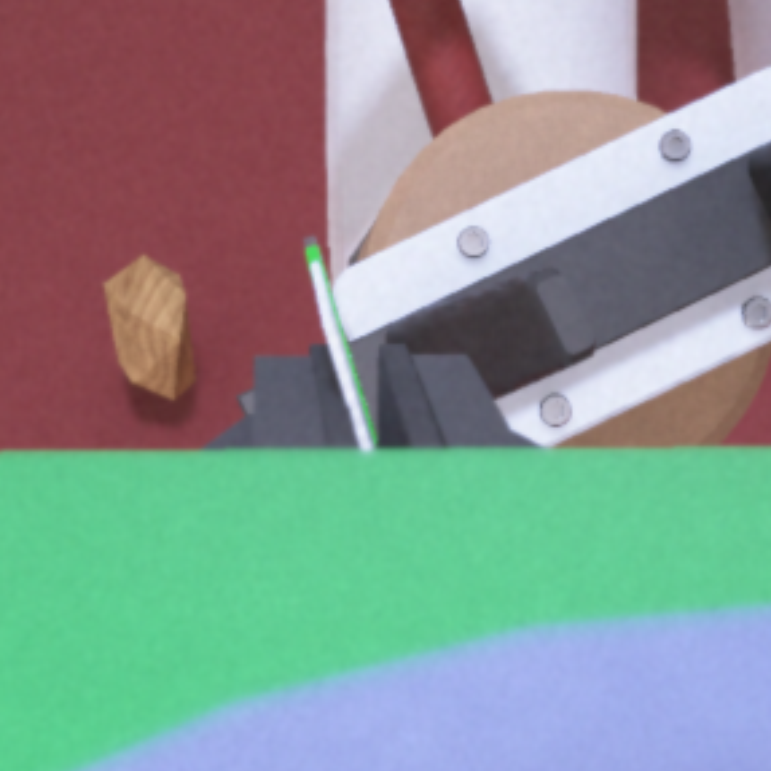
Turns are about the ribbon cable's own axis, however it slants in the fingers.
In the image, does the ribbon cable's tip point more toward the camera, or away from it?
away

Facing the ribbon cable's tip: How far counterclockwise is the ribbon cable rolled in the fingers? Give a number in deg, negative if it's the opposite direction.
-17

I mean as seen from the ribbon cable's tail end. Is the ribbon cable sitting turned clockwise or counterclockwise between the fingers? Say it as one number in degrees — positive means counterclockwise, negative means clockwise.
17
